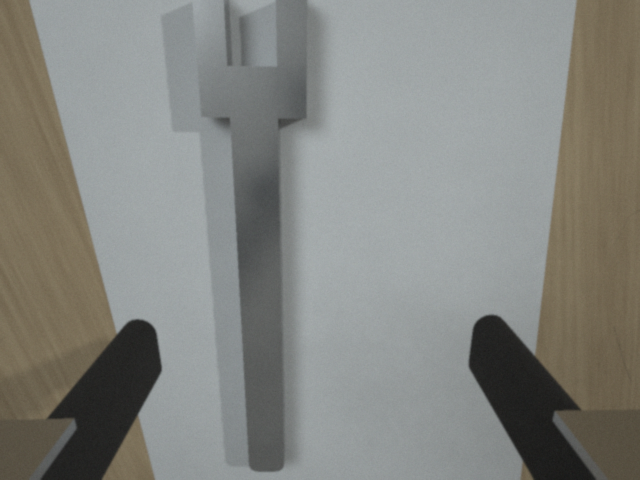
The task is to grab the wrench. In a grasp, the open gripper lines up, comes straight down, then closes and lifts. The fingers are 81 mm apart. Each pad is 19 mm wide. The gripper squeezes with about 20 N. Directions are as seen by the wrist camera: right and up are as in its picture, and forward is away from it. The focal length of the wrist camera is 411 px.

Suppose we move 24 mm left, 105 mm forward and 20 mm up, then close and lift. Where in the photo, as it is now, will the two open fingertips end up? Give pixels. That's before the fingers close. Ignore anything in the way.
(193, 256) and (350, 254)

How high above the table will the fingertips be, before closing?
7 mm

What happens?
It's held firmly, and lifts cleanly.

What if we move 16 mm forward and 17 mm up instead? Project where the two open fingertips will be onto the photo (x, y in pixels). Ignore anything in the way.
(181, 277) and (449, 274)

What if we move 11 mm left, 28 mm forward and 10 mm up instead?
(161, 295) and (405, 292)
